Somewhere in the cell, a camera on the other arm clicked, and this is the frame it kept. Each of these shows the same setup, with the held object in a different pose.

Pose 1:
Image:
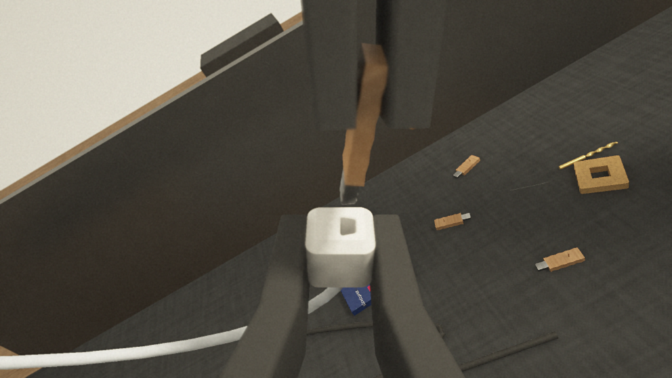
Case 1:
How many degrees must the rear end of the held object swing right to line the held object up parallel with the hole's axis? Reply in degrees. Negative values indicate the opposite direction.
-7

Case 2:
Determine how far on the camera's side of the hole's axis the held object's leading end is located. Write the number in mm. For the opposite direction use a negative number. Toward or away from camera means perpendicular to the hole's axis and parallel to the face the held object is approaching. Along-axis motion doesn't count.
2.5
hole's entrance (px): [348, 225]
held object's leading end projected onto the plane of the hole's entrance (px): [347, 232]

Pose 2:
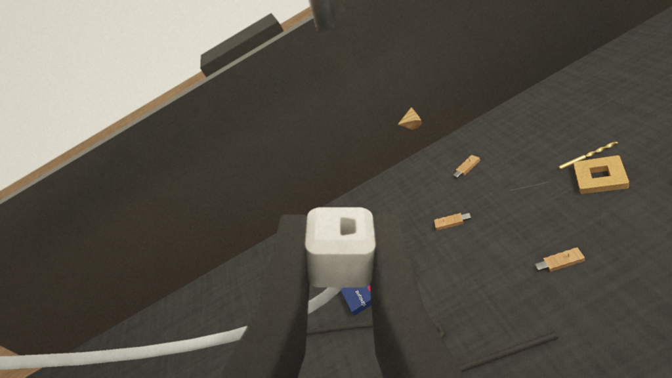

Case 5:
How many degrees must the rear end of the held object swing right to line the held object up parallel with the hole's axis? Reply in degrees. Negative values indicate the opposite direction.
15

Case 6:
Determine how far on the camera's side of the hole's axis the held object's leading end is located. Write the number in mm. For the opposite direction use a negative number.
1.3
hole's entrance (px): [348, 225]
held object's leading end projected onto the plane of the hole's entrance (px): [334, 228]

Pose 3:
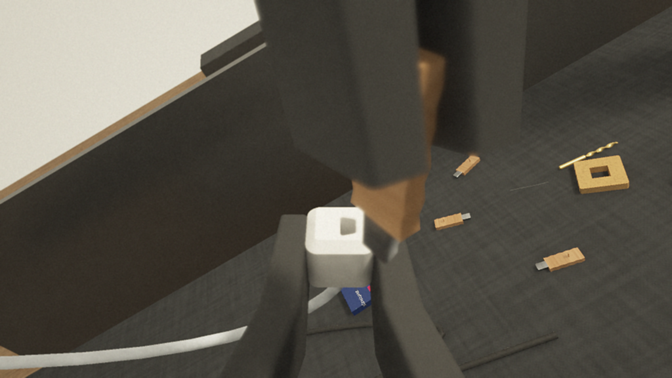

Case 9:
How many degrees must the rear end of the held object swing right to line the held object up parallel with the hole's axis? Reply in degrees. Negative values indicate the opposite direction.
1

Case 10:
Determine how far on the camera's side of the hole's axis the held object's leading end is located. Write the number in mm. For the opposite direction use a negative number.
26.3
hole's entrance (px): [348, 225]
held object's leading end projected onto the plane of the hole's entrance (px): [372, 322]

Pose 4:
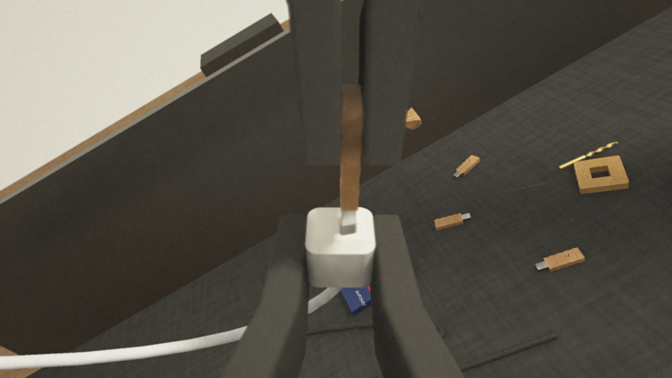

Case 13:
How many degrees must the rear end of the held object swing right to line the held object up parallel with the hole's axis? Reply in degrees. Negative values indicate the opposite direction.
0

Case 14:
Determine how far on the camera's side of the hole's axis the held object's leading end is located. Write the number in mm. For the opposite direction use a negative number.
0.0
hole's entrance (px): [348, 225]
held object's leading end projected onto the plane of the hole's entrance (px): [348, 225]
